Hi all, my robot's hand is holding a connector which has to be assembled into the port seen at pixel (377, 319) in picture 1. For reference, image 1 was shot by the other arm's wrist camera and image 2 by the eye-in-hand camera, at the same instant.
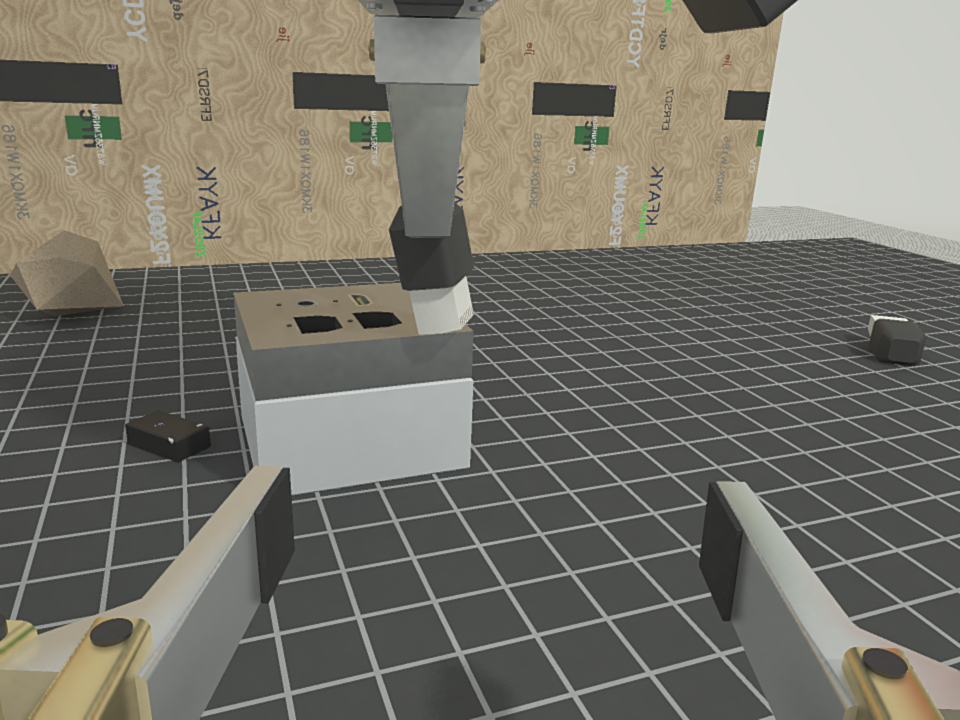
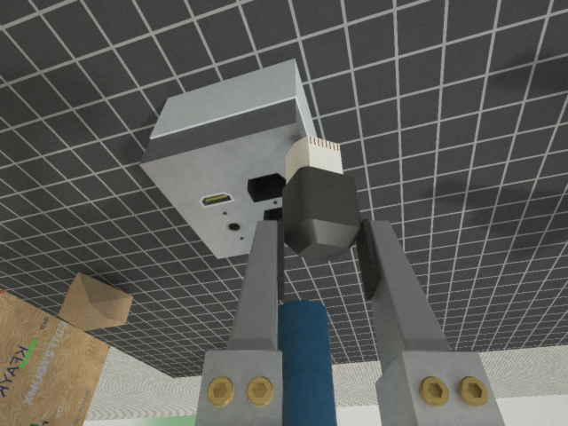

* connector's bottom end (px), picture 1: [448, 323]
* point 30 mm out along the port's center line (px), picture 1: [377, 238]
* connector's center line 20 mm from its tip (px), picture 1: [436, 268]
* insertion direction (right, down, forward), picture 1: [-0.04, 0.94, 0.35]
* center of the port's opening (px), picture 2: [268, 187]
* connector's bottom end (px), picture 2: [315, 150]
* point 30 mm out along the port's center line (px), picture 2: [265, 239]
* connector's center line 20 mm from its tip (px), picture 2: [318, 193]
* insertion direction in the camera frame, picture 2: [0.01, -0.75, 0.66]
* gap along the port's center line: 5 mm
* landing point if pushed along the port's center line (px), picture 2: [314, 142]
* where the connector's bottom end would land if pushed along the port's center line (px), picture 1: [447, 337]
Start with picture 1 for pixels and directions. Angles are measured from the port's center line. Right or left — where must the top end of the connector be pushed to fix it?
It must be pushed to the right.
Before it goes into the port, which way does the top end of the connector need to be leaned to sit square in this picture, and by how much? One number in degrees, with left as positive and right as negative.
-13°
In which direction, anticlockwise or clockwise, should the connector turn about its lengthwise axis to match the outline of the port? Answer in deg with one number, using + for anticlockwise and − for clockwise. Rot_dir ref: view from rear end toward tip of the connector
40
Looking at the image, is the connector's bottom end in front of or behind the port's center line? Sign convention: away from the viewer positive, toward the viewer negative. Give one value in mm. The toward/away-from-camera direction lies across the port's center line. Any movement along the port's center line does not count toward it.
-20
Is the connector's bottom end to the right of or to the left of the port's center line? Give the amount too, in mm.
25 mm right
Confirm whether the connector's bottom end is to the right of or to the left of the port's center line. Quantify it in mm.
25 mm right
